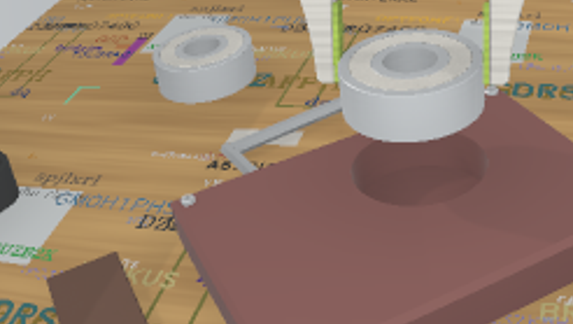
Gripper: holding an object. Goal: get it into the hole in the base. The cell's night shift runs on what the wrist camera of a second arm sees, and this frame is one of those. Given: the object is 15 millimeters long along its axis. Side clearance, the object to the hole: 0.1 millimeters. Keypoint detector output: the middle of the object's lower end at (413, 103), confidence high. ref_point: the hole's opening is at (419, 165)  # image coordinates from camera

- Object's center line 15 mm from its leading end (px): (410, 60)
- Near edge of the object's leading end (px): (417, 141)
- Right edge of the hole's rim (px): (487, 158)
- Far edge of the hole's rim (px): (415, 129)
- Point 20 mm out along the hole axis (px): (414, 111)
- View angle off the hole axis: 56 deg
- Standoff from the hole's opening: 23 mm
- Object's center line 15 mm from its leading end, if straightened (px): (410, 60)
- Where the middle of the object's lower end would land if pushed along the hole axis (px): (419, 165)
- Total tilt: 0 deg
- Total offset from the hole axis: 0 mm
